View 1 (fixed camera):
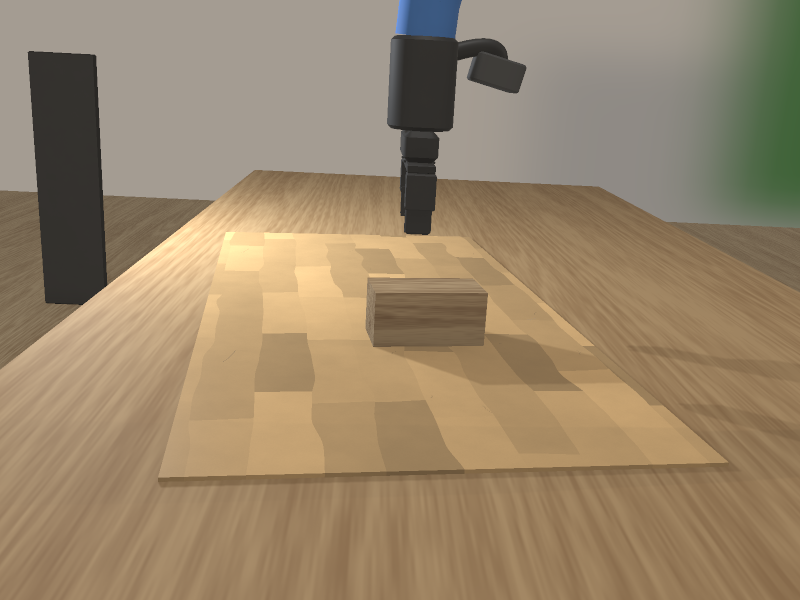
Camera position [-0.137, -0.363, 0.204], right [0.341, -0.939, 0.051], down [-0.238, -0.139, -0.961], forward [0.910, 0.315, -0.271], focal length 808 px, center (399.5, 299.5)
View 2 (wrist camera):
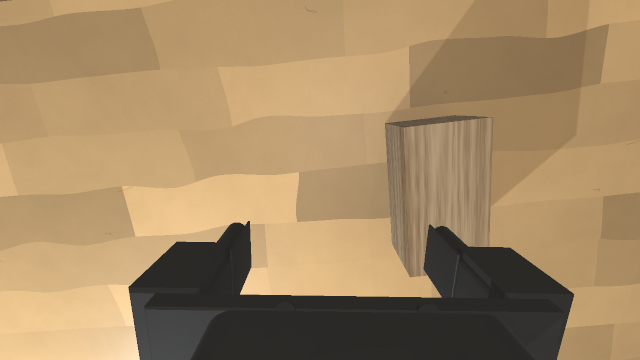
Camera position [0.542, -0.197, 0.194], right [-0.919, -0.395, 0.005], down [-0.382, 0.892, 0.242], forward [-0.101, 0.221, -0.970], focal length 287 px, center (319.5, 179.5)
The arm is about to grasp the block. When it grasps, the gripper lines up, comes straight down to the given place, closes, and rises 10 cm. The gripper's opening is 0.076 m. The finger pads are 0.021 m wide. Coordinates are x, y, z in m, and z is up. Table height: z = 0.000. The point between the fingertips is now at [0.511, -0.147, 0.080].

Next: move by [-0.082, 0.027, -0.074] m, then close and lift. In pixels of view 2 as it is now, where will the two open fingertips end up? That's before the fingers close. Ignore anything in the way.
[366, 269] and [470, 271]

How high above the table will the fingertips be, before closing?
0.006 m

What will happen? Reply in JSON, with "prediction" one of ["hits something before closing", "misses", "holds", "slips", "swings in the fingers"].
{"prediction": "misses"}

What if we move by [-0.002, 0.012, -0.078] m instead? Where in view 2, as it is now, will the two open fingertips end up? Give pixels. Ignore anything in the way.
[273, 209] and [381, 211]

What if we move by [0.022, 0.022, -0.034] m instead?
[213, 234] and [350, 237]

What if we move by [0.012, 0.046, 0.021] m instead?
[168, 355] and [362, 358]

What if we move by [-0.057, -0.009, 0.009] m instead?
[383, 284] and [564, 286]
